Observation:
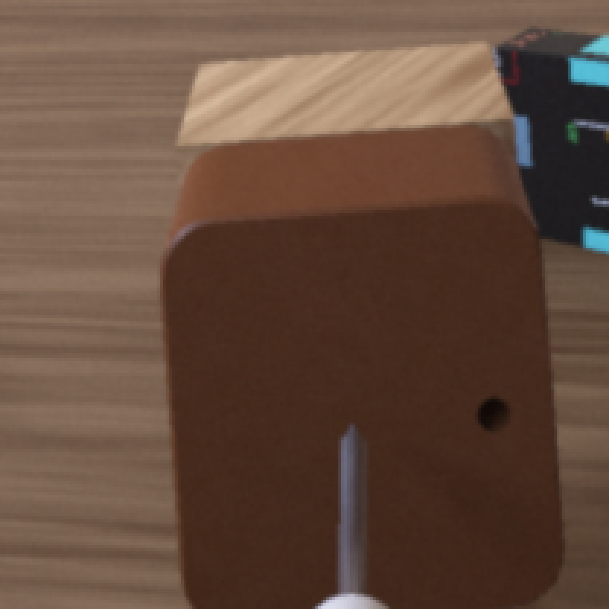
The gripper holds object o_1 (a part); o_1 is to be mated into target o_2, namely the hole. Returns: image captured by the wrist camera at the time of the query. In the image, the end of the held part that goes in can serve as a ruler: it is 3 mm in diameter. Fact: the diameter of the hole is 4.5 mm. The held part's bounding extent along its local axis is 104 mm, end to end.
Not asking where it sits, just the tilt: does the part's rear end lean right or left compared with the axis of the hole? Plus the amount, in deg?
left, 1 deg
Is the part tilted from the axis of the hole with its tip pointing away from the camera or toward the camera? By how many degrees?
toward, 1 deg
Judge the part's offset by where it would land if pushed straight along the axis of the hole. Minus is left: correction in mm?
18.4 mm
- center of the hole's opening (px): (493, 415)
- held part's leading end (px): (353, 424)
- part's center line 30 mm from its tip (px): (352, 574)
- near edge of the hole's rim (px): (492, 398)
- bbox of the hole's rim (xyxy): [476, 397, 511, 432]
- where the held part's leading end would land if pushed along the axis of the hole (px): (353, 418)
